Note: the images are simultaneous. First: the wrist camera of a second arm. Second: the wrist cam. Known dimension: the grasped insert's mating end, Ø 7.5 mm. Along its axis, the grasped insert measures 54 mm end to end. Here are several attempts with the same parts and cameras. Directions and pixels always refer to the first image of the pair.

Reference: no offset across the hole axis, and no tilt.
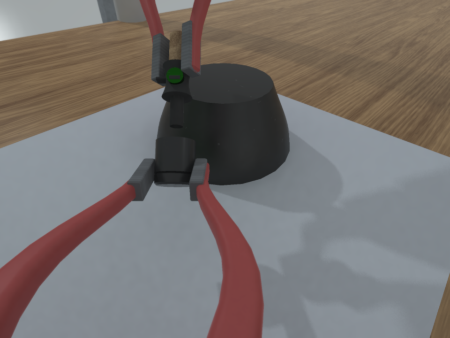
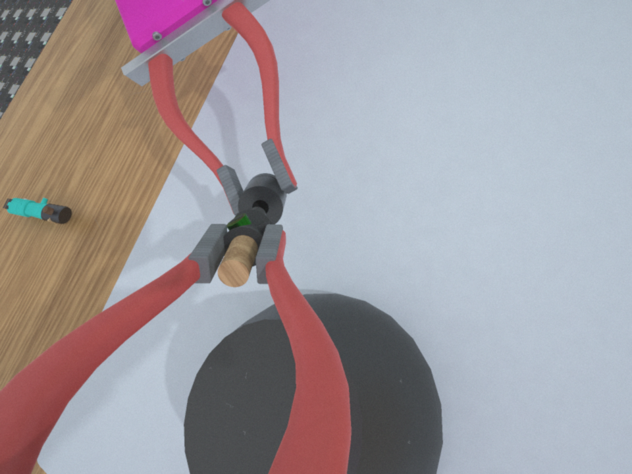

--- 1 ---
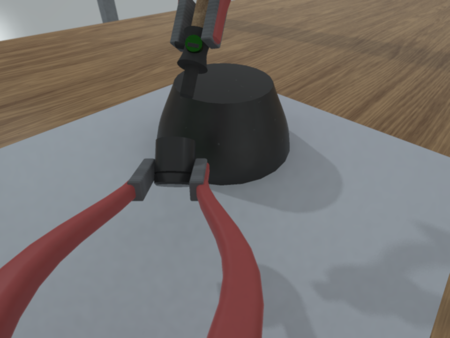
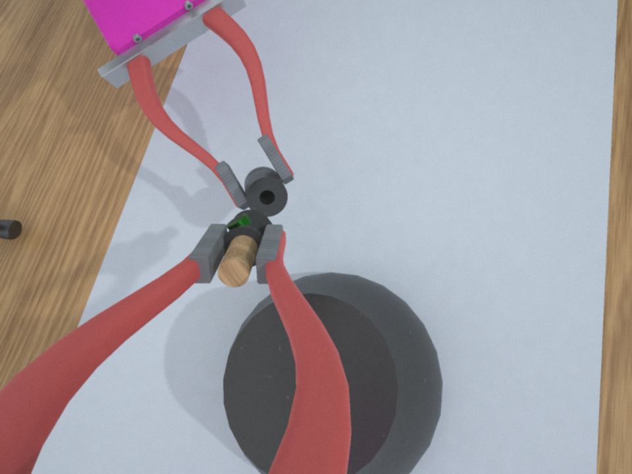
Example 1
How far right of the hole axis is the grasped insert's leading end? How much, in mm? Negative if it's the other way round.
4.9
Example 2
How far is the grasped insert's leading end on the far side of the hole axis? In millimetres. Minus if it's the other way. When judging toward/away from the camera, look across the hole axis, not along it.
-4.4
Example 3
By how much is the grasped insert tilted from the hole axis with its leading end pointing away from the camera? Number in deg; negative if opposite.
8

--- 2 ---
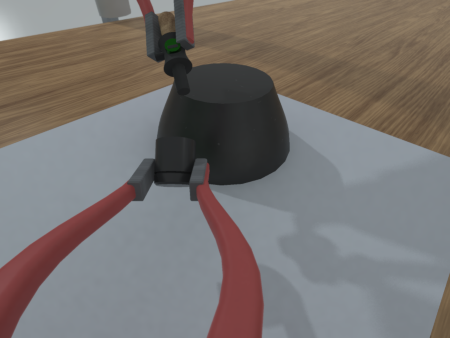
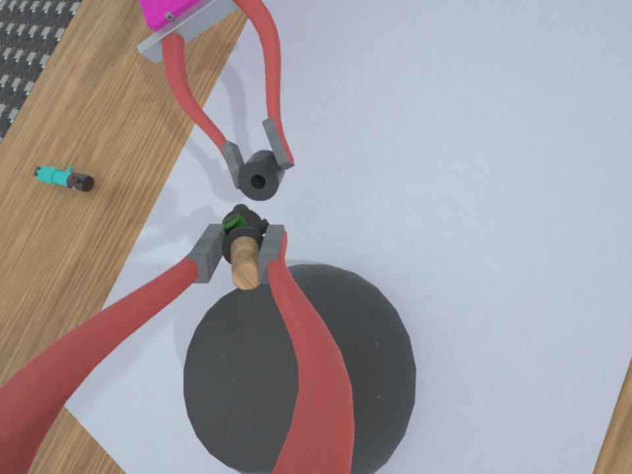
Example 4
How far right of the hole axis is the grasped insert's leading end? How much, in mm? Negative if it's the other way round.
3.7
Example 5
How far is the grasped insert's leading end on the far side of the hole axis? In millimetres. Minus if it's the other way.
1.5
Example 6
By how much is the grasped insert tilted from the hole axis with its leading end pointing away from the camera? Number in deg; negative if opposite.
-11

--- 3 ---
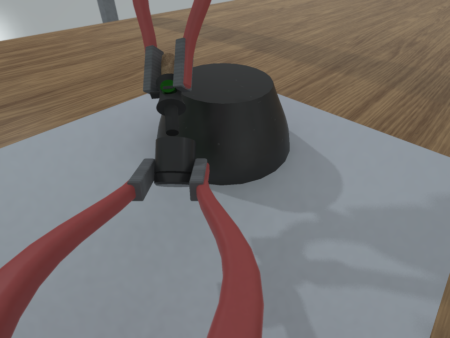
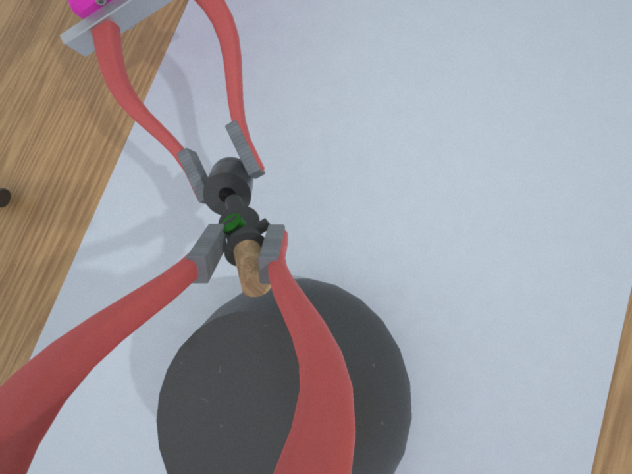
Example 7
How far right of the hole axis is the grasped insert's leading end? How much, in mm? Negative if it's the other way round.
-2.1
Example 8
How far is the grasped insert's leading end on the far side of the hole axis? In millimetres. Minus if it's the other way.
2.6
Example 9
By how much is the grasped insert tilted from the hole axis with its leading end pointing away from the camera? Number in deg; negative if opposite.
-16
